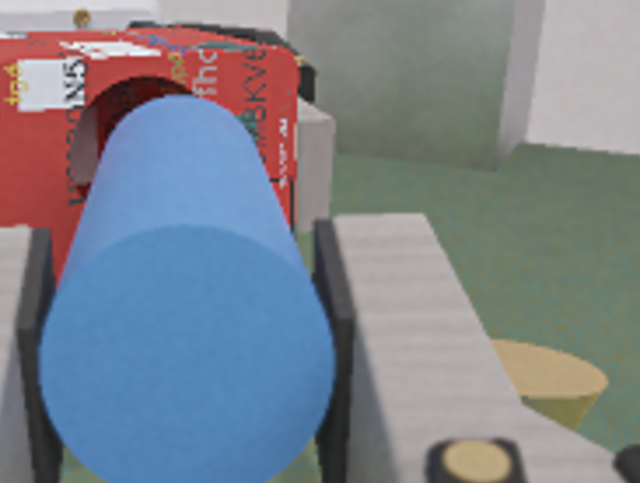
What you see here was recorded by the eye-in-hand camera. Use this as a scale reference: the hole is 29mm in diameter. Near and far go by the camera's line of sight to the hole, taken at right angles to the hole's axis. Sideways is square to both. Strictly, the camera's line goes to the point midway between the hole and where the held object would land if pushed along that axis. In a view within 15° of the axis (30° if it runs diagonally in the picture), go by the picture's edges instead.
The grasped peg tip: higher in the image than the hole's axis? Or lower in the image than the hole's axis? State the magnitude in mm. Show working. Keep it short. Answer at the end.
Tip at (180, 176), hole at (145, 153)
Gap along the axis ≈ 22.2 mm
Pushed straight in, it lands at (141, 154)
Its miss has a component of 2.9 px toward the bottom of the picture
Scale that way ≈ 5.39 px/mm
Offset = 2.9 / 5.39 = 0.5 mm
So: Lower, 0.5 mm
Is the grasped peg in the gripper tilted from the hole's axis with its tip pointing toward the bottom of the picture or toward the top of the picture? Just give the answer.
Up
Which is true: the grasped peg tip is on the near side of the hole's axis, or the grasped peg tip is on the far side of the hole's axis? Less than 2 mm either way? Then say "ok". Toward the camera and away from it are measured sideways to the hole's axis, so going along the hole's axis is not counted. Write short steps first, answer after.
Tip at (180, 176), hole at (145, 153)
Gap along the axis ≈ 22.2 mm
Pushed straight in, it lands at (141, 154)
Its miss has a component of 2.8 px to the near side
Scale that way ≈ 5.06 px/mm
Offset = 2.8 / 5.06 = 0.6 mm
So: ok
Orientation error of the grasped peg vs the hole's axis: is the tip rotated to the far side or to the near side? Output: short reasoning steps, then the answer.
Tip at (180, 176)
50 mm back along its center line: (182, 247)
If it were straight, that would be at (303, 244)
The difference has a component of 95.8 px to the near side
At about 6.87 px/mm, that's 95.8 / 6.87 = 13.9 mm
Its rear end leans asin(13.9 / 50) = 16° that way, so its tip points to the far side
So: Far side
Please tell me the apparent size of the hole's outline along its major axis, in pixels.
156 px
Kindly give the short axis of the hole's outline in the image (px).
145 px
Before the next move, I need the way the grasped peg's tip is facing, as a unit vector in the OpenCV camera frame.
[0.00, -0.26, 0.97]
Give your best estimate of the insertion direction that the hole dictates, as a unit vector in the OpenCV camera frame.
[-0.32, -0.25, 0.91]
